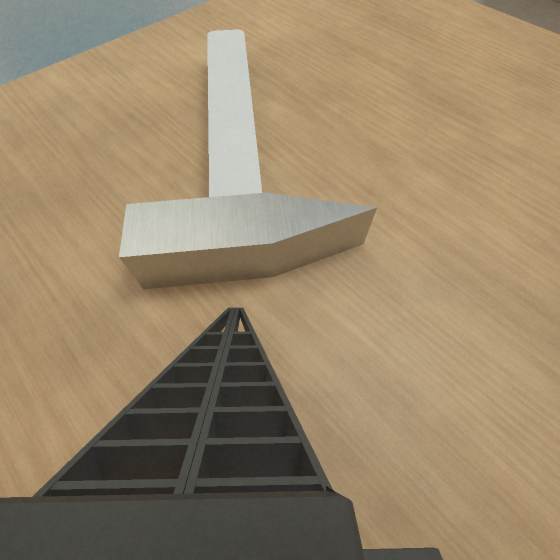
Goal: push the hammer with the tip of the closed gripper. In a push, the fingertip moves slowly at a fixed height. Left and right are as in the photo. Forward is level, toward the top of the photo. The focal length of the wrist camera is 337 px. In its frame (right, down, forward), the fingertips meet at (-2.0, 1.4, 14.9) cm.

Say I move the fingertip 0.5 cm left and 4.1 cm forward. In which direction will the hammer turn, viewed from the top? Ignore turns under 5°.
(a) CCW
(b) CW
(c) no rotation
c
